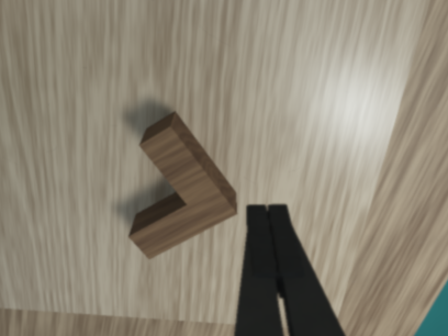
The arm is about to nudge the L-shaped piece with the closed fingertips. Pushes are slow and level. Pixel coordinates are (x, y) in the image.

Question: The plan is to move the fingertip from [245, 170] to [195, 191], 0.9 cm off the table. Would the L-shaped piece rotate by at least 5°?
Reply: Yes
